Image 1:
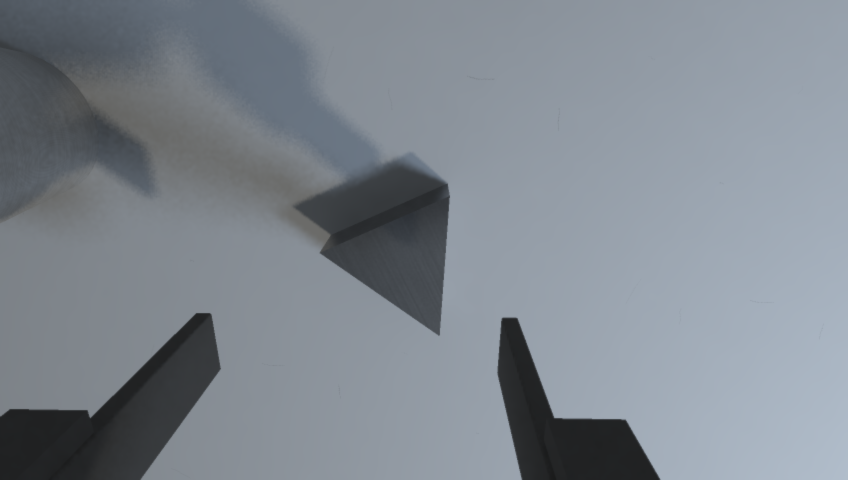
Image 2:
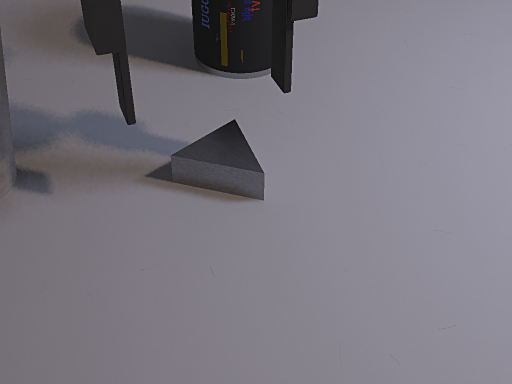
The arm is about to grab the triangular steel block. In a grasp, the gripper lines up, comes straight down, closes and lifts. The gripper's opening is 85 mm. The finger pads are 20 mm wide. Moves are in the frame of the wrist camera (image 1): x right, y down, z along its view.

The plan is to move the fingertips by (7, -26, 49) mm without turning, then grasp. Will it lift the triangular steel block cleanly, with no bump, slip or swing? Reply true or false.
true
